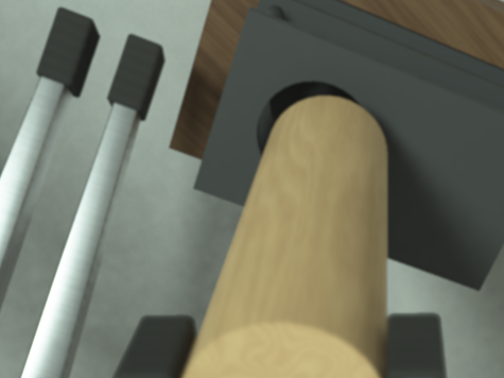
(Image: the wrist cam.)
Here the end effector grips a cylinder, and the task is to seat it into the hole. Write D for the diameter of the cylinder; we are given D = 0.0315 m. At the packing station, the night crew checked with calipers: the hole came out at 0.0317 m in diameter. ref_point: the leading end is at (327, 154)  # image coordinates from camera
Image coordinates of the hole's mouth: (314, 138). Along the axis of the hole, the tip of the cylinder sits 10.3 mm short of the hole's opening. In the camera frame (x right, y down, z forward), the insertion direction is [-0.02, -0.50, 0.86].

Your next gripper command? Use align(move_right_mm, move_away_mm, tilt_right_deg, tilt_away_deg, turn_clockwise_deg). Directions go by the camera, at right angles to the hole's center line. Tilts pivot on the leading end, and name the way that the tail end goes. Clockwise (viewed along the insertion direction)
align(-4.3, 0.1, 0, 0, 0)
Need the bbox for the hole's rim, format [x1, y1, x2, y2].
[256, 81, 372, 192]
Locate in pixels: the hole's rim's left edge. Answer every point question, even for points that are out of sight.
(257, 125)
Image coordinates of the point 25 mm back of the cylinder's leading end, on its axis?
(321, 191)
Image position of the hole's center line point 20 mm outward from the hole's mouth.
(308, 164)
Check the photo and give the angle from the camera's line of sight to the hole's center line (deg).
20
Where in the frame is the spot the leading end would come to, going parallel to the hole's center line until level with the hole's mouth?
(330, 141)
